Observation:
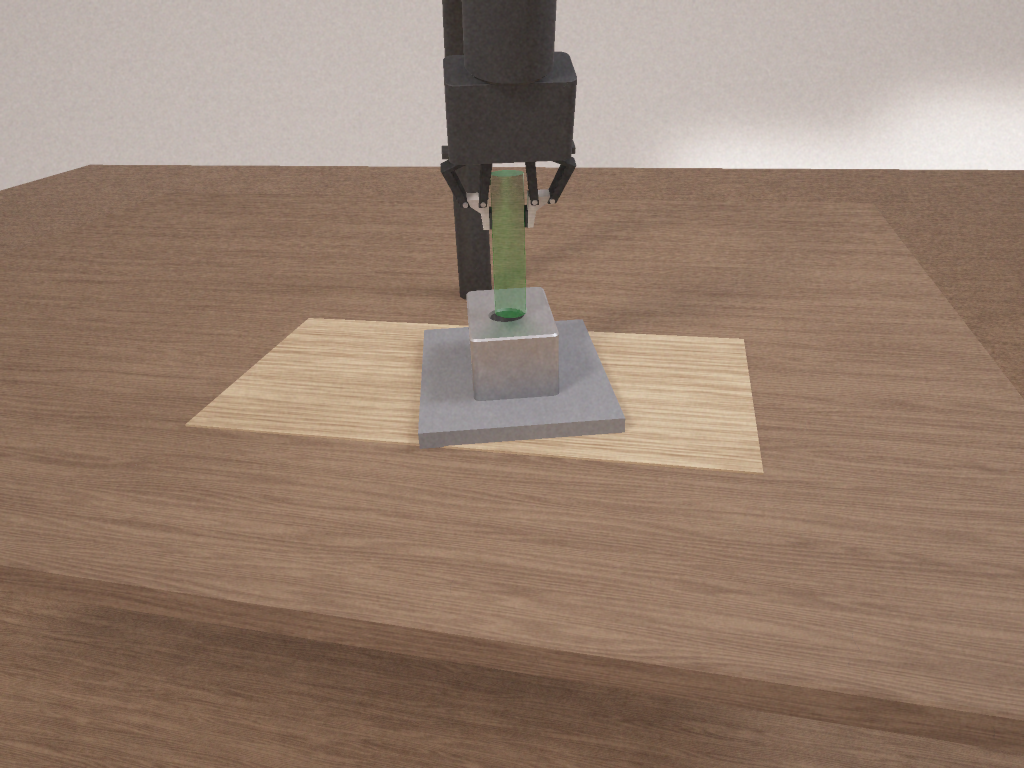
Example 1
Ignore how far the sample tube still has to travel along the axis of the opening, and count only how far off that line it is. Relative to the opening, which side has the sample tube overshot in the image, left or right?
Right
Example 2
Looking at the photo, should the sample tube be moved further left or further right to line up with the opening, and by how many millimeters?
Further left, 4.2 mm
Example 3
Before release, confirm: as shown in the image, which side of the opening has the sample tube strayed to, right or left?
Right
